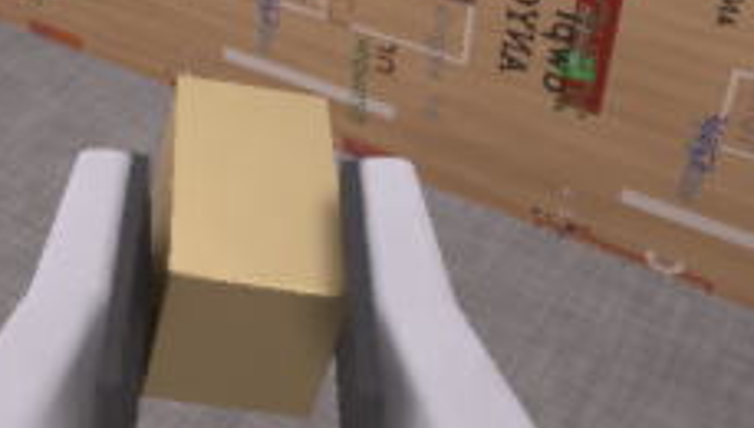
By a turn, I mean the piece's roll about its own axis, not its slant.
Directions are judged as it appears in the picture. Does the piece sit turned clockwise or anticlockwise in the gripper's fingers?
clockwise
